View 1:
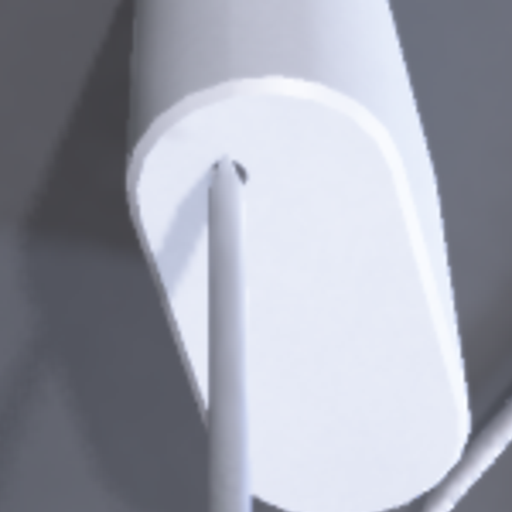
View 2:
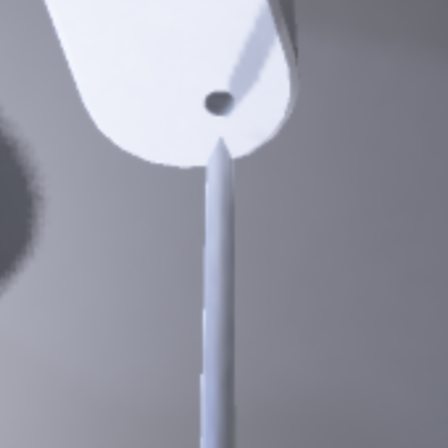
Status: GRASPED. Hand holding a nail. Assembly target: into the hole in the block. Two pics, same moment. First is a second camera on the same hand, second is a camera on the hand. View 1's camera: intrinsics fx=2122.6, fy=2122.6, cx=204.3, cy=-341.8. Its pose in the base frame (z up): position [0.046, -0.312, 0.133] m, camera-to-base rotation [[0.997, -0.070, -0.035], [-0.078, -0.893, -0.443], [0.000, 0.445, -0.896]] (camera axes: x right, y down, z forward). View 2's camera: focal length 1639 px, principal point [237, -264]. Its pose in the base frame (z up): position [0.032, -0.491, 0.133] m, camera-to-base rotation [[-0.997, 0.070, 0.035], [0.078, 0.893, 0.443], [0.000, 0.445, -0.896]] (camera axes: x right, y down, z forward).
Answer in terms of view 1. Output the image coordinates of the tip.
[226, 155]
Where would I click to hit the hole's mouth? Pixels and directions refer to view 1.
[226, 176]
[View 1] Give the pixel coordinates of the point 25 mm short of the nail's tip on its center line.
[228, 467]
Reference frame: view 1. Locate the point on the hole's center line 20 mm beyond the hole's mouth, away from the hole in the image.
[230, 411]
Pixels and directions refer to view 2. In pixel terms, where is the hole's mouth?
[219, 103]
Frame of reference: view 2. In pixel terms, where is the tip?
[220, 138]
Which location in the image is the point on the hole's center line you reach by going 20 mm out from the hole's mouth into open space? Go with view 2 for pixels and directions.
[217, 282]
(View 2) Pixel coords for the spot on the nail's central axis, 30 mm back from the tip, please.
[218, 430]
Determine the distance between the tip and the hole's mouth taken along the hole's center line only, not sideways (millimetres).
1.2 mm
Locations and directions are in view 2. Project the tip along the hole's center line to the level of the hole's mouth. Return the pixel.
[220, 128]
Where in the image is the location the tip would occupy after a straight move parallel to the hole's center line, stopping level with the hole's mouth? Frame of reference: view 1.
[225, 143]
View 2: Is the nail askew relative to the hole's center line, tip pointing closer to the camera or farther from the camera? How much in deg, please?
Farther, 1°
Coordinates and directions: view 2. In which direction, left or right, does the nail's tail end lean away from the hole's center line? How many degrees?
0°
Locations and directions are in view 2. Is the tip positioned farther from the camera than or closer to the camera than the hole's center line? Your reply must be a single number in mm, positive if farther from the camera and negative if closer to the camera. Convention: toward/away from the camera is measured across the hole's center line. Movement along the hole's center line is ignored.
2.7
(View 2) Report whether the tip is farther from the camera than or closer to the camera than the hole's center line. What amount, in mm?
Farther, 2.7 mm
